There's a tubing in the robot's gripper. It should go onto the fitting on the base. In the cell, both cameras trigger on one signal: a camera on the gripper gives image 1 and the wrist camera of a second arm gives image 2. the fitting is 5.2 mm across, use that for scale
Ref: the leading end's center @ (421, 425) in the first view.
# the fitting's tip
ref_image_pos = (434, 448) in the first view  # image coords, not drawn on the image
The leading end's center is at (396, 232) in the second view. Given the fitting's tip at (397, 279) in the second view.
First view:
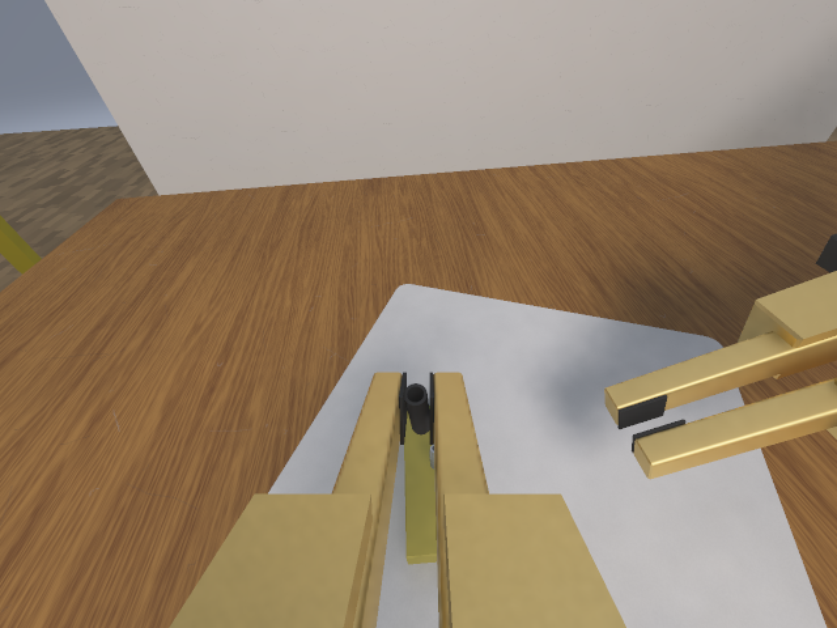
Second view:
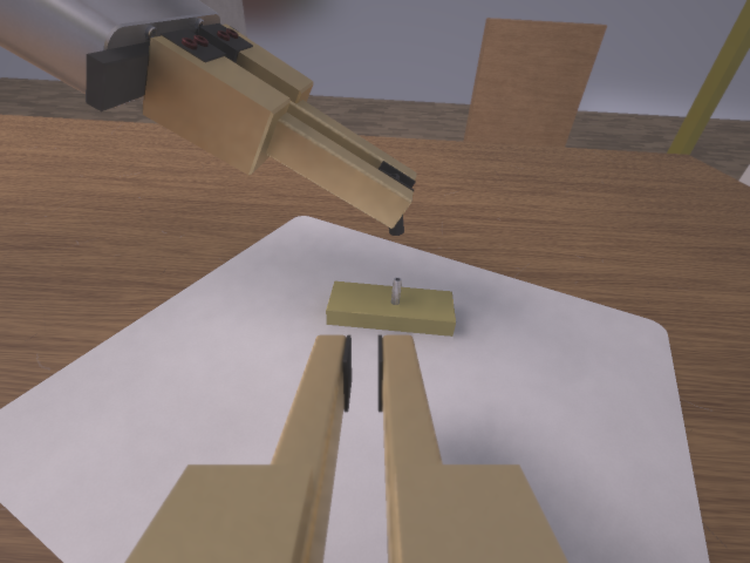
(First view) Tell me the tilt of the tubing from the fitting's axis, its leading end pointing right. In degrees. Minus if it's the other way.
2
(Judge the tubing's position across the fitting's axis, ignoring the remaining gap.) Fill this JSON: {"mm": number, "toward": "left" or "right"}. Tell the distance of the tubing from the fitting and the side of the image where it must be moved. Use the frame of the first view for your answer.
{"mm": 5.0, "toward": "right"}
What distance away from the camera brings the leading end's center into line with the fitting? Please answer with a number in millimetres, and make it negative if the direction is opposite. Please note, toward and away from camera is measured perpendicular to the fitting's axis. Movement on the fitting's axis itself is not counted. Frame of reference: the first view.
2.7
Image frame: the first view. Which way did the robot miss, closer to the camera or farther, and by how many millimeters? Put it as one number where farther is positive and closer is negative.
-2.7 mm
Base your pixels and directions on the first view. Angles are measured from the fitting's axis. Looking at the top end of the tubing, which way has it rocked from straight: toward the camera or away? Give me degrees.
Toward the camera, 10°
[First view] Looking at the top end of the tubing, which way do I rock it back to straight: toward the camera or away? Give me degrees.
Away from the camera, 10°
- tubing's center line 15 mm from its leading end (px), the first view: (418, 410)
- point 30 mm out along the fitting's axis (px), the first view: (433, 413)
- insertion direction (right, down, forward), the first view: [0.04, 0.72, 0.69]
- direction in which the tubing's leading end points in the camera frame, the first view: [0.05, 0.59, 0.81]
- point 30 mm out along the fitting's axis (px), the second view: (402, 231)
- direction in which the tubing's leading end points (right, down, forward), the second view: [0.13, 0.81, 0.57]
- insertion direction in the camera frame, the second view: [-0.04, 0.79, 0.61]
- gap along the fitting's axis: 26.1 mm
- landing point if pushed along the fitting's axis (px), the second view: (393, 273)
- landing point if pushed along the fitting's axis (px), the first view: (424, 455)
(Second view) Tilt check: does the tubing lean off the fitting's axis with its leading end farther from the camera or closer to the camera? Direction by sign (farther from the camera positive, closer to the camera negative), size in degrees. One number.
-1
